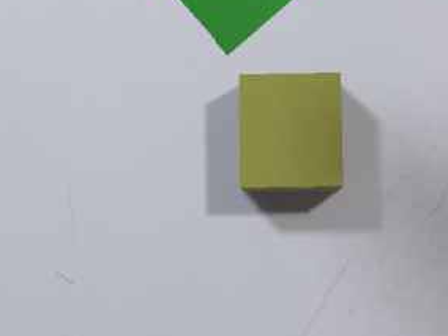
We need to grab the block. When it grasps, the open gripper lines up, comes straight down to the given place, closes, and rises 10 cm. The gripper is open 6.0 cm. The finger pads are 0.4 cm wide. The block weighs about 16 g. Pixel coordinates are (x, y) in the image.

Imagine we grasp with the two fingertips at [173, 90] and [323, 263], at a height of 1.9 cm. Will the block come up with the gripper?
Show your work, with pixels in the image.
Way in: clear.
The fingers overlap it by 0.4 cm from their tips.
They only catch its edge, so the first finger pushes it aside.
Answer: No
